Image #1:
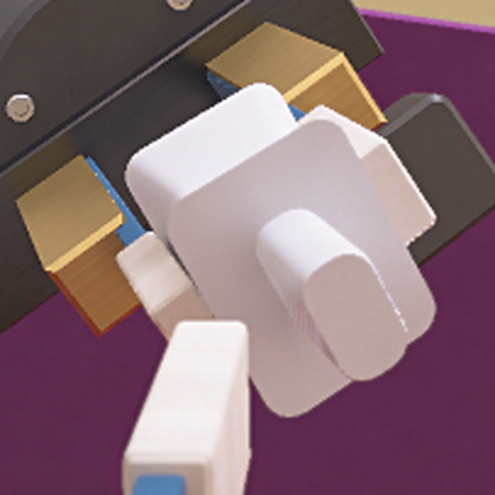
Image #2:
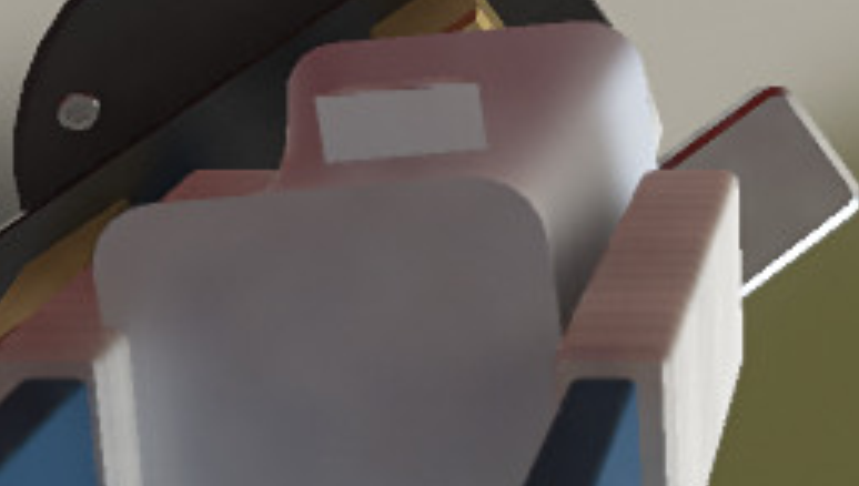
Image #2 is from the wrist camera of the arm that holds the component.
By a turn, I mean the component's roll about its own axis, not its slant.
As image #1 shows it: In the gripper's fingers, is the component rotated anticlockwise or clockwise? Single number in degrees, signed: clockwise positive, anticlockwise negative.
5
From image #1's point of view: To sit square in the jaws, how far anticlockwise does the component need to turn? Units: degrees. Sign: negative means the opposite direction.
5
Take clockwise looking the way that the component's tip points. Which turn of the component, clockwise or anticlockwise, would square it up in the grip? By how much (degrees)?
Clockwise, 5 deg
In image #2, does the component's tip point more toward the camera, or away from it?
Away
